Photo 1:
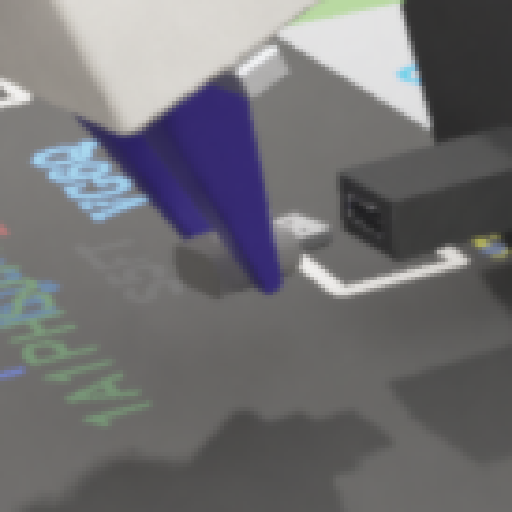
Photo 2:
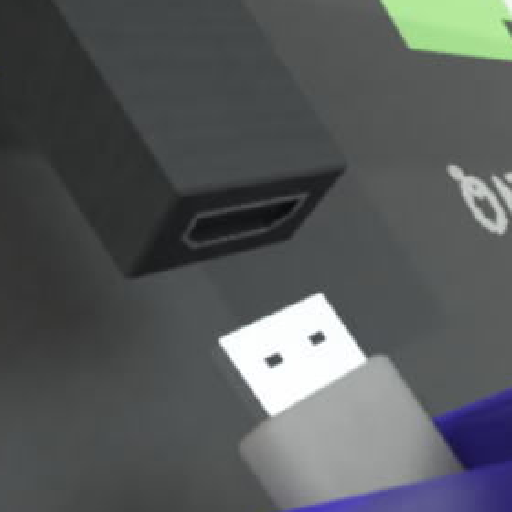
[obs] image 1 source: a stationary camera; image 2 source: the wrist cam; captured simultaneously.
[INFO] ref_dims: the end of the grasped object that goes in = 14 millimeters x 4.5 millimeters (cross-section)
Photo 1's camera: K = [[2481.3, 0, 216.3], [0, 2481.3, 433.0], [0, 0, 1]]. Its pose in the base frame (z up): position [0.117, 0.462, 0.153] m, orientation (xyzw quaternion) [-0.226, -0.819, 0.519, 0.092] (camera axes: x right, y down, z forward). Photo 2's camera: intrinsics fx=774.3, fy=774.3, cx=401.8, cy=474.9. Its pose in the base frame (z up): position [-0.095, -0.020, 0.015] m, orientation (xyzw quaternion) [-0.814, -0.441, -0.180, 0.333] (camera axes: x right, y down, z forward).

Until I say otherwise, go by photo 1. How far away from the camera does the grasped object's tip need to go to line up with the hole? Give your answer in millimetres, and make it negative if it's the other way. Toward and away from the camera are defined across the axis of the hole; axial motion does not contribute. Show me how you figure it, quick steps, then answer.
Photo 1: tip at (314, 230), hole at (366, 216)
Photo 2: tip at (262, 324), hole at (243, 221)
Let g be the gap along the axis, d the offset away from photo 1's camera, and s the offset downward in photo 1
s ≈ -0.1 mm
In photo 1 it looks 11.3 mm out along the axis: 0.89 g + 0.46 d = 11.3
In photo 2 it looks -4.1 mm across the axis (right is positive): -0.94 d - 0.35 s = -4.1
Solving: g = 10.4 mm, d = 4.4 mm
Answer: -4.4

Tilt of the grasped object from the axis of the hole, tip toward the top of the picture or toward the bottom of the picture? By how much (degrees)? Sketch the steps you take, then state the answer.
Tip at (314, 230)
20 mm back along its center line: (234, 257)
If it were straight, that would be at (231, 253)
The difference has a component of 4.7 px toward the bottom of the picture
At about 4.82 px/mm, that's 4.7 / 4.82 = 1.0 mm
Its tail end leans asin(1.0 / 20) = 3° that way, so its tip points toward the top of the picture
Answer: 3° up

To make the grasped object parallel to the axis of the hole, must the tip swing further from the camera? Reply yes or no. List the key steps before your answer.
Tip at (314, 230)
20 mm back along its center line: (234, 257)
If it were straight, that would be at (231, 253)
The difference has a component of 1.7 px nearer to the camera
At about 1.96 px/mm, that's 1.7 / 1.96 = 0.9 mm
Its tail end leans asin(0.9 / 20) = 3° that way, so its tip points further from the camera
Answer: no
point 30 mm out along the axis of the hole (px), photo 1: (241, 251)
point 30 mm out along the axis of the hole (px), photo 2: (400, 463)
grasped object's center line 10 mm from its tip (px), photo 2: (318, 405)
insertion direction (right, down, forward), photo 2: [-0.54, -0.84, 0.00]
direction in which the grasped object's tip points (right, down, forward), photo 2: [-0.56, -0.82, -0.06]
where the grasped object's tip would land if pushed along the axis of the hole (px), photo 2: (206, 238)
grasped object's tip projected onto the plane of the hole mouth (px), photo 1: (357, 218)
